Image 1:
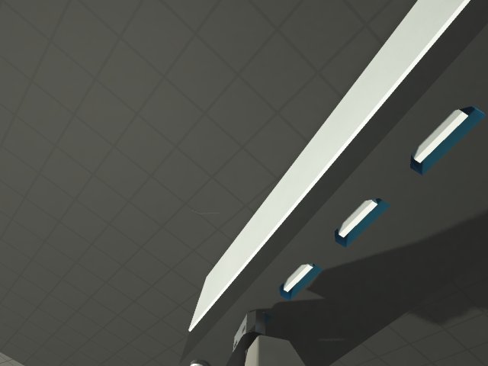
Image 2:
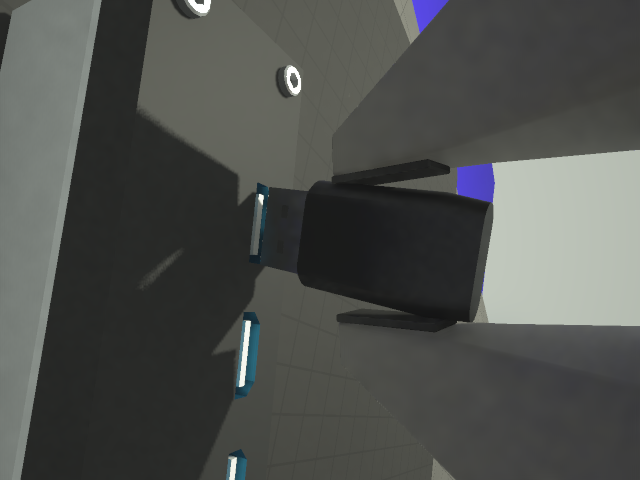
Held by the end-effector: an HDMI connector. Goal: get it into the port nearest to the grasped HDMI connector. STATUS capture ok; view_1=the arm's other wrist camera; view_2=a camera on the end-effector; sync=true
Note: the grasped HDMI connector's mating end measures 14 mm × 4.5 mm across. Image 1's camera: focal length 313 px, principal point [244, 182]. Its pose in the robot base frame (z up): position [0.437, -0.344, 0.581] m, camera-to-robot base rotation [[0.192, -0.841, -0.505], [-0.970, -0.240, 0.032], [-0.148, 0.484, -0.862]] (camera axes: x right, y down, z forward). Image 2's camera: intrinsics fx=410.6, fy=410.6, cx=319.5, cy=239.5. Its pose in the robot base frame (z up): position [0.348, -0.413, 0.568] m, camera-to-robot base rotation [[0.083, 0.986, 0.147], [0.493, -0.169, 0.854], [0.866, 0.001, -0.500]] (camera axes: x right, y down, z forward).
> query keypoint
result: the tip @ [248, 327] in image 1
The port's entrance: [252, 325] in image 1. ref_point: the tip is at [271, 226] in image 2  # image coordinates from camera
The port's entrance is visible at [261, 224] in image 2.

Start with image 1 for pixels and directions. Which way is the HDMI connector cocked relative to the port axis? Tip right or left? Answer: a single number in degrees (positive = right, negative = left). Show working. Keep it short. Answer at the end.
Tip at [248, 327]
10 mm back along its center line: [246, 358]
If it were straight, that would be at [242, 361]
The difference has a component of 2.8 px right
At about 3.87 px/mm, that's 2.8 / 3.87 = 0.7 mm
Its back end leans asin(0.7 / 10) = 4° that way, so its tip points left
So: -4
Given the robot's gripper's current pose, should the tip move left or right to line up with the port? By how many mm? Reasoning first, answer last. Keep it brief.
Tip at [248, 327], port at [252, 325]
Gap along the axis ≈ 1.2 mm
Pushed straight in, it lands at [248, 323]
Its miss has a component of 3.8 px left
Scale that way ≈ 3.44 px/mm
Offset = 3.8 / 3.44 = 1.1 mm
So: Right, 1.1 mm
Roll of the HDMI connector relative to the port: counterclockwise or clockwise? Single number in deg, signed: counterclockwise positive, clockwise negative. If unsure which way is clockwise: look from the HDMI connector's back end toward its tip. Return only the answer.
+9
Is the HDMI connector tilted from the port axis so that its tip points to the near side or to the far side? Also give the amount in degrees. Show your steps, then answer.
If it were straight, the HDMI connector would be seen about 54° from end-on
It's seen about 47° from end-on
Its back end leans 54 - 47 = 7° to the near side, so its tip points to the far side
So: Far side, 7°
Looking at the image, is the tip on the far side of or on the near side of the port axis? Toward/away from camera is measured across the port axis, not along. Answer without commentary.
Near side
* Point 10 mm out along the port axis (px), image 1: [247, 358]
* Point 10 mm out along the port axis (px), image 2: [308, 223]
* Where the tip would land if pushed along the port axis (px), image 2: [266, 226]
